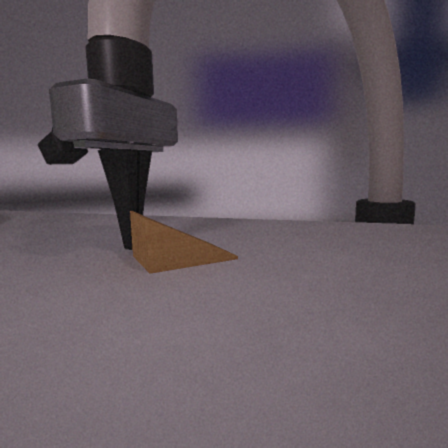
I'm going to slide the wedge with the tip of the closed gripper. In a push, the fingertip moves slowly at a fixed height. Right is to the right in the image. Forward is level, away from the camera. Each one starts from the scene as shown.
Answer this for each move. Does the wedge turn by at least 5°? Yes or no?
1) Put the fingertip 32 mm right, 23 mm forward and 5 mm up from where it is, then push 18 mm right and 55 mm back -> Yes
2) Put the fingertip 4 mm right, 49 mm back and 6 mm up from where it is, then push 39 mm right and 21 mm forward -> No
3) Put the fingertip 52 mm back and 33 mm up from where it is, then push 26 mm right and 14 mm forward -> No
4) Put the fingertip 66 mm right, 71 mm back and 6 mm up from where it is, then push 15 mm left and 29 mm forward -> No
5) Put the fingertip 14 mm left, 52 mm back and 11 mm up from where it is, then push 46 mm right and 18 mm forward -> No
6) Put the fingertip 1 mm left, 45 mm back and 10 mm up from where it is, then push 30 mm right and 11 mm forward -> No
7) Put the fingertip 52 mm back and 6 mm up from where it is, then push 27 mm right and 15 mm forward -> No
